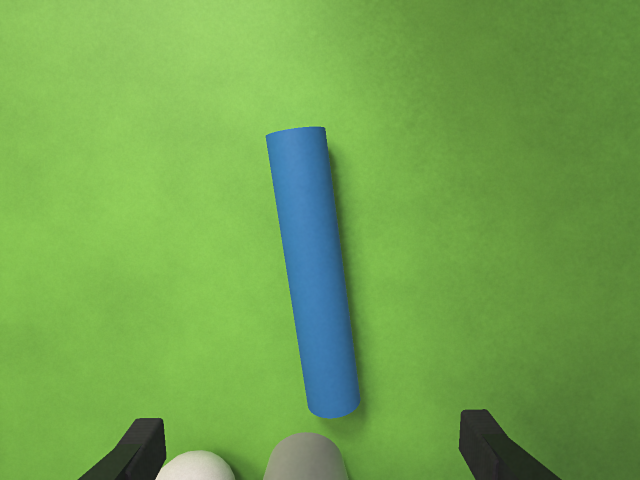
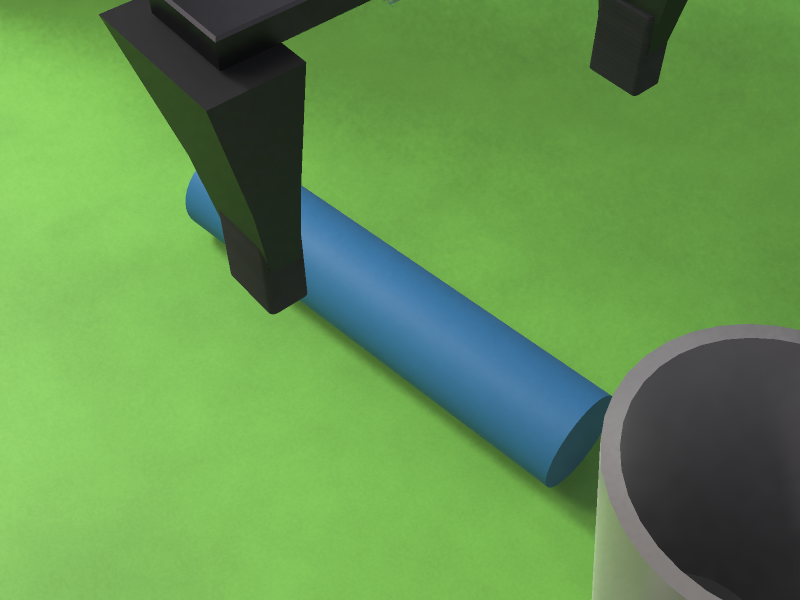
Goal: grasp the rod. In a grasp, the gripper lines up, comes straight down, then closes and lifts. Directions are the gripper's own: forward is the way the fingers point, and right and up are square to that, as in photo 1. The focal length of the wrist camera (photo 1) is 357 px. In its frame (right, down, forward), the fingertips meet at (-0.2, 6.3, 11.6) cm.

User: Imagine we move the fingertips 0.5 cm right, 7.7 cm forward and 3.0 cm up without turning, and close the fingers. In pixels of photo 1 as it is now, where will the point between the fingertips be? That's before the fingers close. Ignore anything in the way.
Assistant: (322, 280)

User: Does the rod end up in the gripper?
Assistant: Yes.

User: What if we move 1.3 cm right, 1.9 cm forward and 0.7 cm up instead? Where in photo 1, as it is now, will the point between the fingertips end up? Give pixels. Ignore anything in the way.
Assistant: (348, 380)
